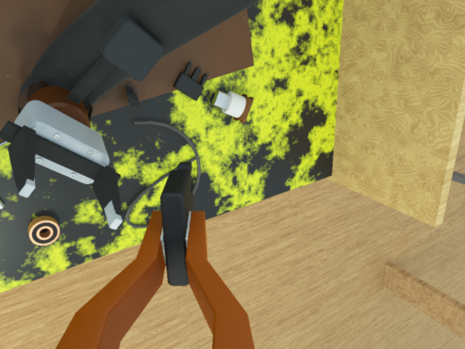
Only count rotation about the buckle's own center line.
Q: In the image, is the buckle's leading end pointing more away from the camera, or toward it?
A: Away

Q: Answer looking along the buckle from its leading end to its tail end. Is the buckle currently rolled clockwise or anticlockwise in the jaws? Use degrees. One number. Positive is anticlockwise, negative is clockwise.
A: 0
